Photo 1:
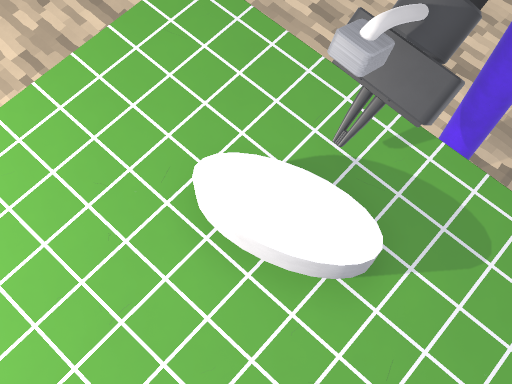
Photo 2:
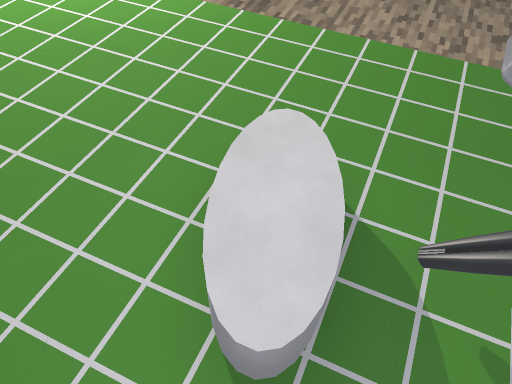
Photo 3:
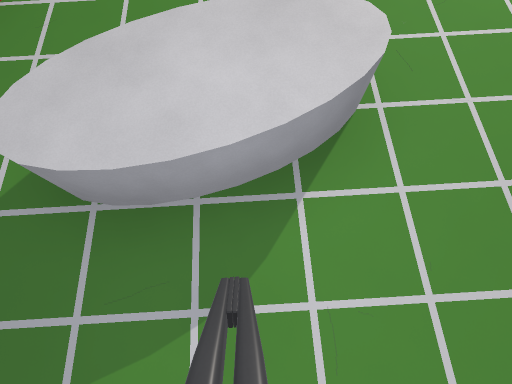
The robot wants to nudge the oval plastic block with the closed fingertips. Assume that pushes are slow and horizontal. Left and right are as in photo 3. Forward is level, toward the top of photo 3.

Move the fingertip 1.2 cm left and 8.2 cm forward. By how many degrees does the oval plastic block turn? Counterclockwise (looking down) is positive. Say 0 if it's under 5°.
0
